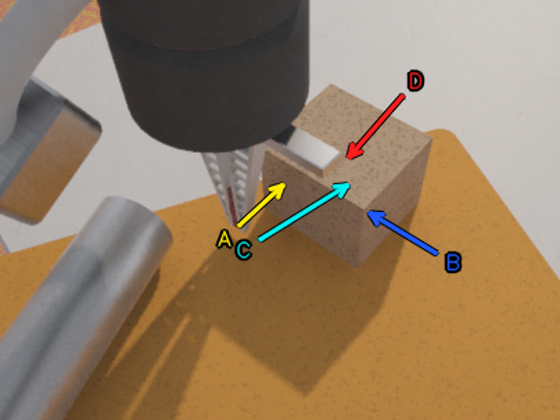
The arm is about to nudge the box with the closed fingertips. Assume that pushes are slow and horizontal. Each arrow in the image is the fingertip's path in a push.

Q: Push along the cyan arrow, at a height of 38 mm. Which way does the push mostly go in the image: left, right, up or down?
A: right

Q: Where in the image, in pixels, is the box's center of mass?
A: [343, 175]

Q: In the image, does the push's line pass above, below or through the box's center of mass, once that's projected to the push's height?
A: Below it

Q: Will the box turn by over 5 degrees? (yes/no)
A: yes
